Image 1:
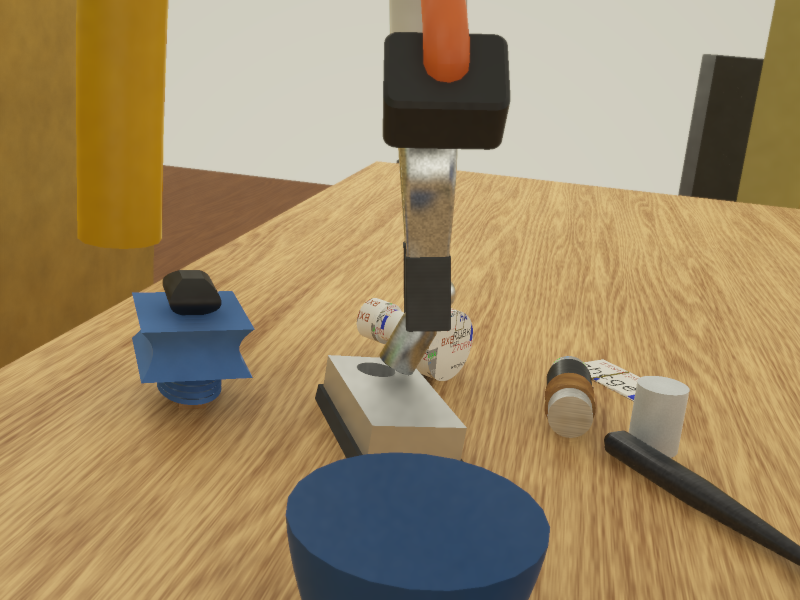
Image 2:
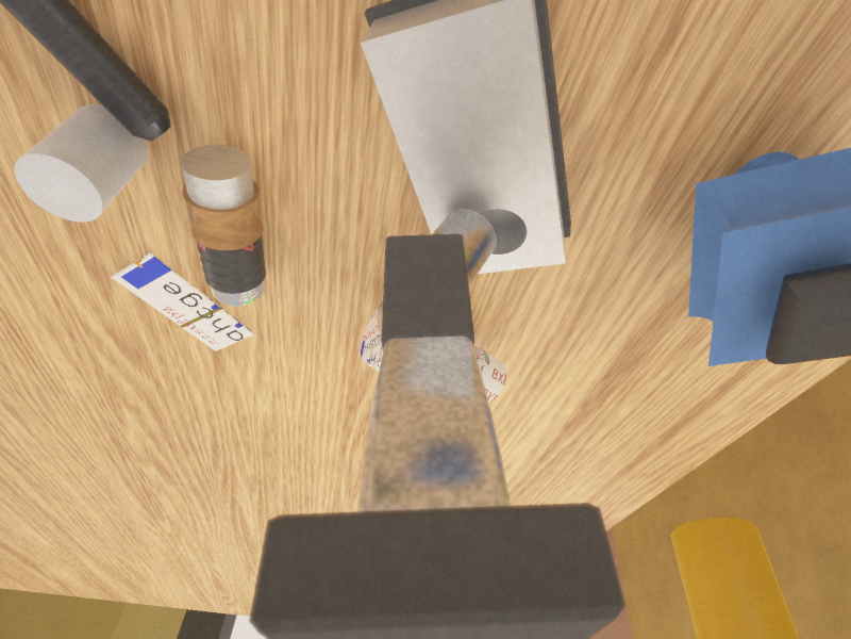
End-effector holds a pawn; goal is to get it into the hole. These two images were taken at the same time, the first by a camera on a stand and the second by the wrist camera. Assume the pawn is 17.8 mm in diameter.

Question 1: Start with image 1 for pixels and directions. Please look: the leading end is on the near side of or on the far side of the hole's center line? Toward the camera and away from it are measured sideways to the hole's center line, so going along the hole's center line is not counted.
near side

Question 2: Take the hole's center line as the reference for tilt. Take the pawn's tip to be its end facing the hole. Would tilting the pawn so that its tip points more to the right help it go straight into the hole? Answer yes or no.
yes

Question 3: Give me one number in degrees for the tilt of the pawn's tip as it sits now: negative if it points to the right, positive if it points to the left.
+20°
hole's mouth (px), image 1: x=376, y=369
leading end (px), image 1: x=395, y=364
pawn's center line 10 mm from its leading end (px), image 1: x=406, y=346
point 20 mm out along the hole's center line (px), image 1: x=382, y=329
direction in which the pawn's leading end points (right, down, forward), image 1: [-0.49, 0.84, 0.22]
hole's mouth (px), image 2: x=497, y=232
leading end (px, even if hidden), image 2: x=470, y=233
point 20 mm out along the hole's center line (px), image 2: x=494, y=276
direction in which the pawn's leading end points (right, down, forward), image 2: [0.48, -0.67, 0.57]
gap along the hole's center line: 4.7 mm
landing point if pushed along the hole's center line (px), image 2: x=471, y=223
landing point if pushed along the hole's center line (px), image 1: x=393, y=374
